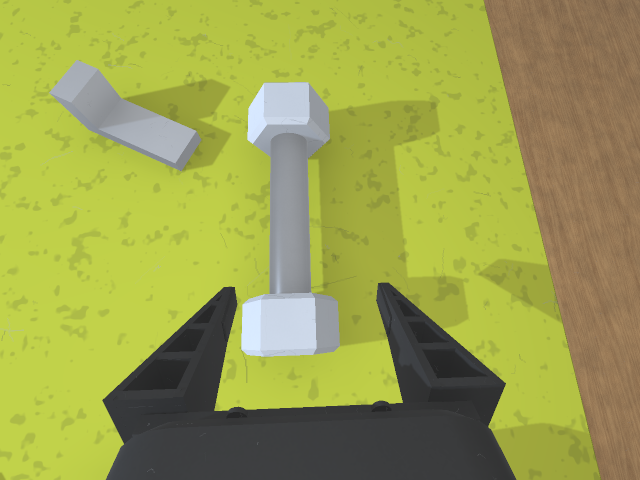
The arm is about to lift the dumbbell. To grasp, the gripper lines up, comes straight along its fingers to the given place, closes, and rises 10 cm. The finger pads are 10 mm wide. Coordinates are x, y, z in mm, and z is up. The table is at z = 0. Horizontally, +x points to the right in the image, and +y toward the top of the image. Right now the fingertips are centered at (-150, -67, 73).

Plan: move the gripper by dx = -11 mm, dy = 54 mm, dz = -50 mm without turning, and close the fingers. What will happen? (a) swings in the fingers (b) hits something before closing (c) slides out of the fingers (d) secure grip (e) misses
d
